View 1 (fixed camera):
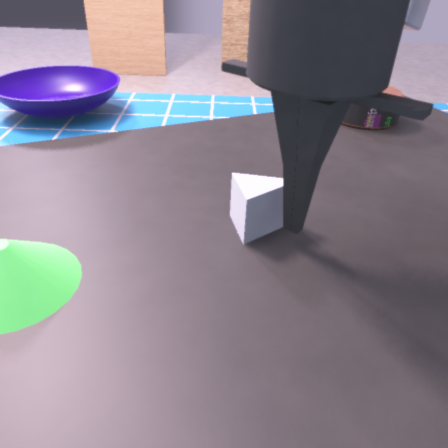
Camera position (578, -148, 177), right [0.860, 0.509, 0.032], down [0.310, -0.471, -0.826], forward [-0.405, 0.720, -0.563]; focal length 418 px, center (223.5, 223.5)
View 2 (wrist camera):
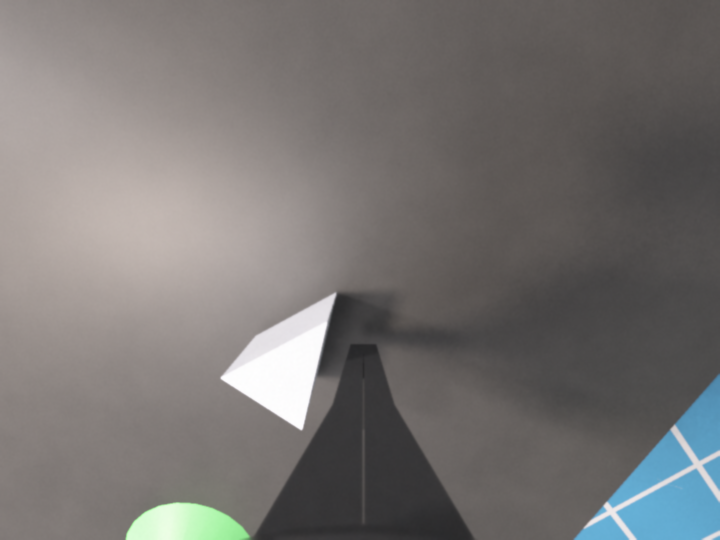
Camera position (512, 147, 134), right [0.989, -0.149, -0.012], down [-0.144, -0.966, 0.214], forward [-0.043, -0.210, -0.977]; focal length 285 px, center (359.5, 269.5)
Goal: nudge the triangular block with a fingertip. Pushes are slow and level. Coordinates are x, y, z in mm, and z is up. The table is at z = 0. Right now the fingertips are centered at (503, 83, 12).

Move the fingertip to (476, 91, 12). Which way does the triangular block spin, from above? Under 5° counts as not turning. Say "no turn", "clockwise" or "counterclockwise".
counterclockwise

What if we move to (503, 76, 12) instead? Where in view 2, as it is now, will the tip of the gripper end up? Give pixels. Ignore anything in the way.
(366, 361)

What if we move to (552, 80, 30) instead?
(485, 360)
